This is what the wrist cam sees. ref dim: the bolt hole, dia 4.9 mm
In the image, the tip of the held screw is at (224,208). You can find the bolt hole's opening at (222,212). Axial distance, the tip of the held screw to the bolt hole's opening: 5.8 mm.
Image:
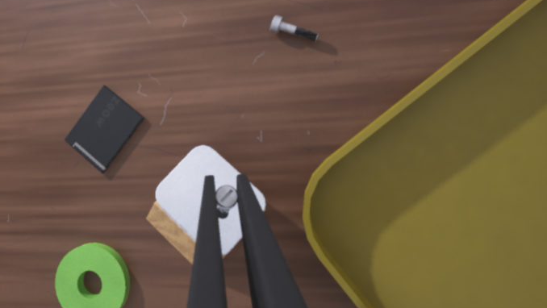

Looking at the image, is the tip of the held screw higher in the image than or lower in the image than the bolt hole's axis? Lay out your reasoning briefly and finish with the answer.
Tip at (224,208), bolt hole at (222,212)
Gap along the axis ≈ 5.8 mm
Pushed straight in, it lands at (223,209)
Its miss has a component of 2.4 px toward the top of the picture
Scale that way ≈ 2.69 px/mm
Offset = 2.4 / 2.69 = 0.9 mm
Answer: higher
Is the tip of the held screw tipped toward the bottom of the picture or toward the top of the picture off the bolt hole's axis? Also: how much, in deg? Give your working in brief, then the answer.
Tip at (224,208)
20 mm back along its center line: (226,196)
If it were straight, that would be at (227,200)
The difference has a component of 4.7 px toward the top of the picture
At about 3.09 px/mm, that's 4.7 / 3.09 = 1.5 mm
Its back end leans asin(1.5 / 20) = 4° that way, so its tip points toward the bottom of the picture
Answer: down, 4 degrees
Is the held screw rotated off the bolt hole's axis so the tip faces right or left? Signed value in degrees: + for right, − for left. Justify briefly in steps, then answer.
Tip at (224,208)
20 mm back along its center line: (226,196)
If it were straight, that would be at (227,200)
The difference has a component of 0.4 px left
At about 3.05 px/mm, that's 0.4 / 3.05 = 0.1 mm
Its back end leans asin(0.1 / 20) = 0° that way
Answer: 0
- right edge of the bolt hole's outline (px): (229,212)
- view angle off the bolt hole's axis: 7 degrees
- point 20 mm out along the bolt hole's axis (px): (224,205)
